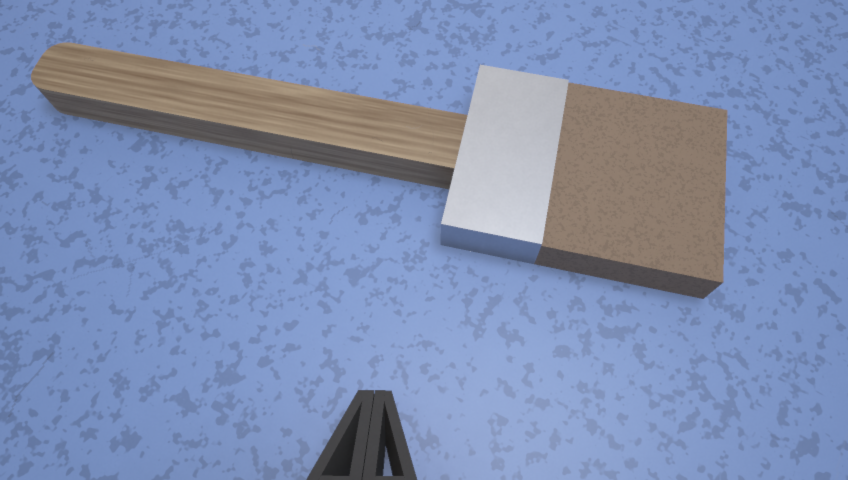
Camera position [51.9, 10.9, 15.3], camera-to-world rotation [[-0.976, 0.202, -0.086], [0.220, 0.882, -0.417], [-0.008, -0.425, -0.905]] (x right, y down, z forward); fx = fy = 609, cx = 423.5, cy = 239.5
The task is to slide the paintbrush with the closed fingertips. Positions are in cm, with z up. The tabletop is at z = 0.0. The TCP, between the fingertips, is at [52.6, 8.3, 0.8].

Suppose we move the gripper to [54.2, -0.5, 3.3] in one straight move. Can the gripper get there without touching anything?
Yes.

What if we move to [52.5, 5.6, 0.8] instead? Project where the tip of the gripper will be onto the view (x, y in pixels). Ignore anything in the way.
[357, 304]
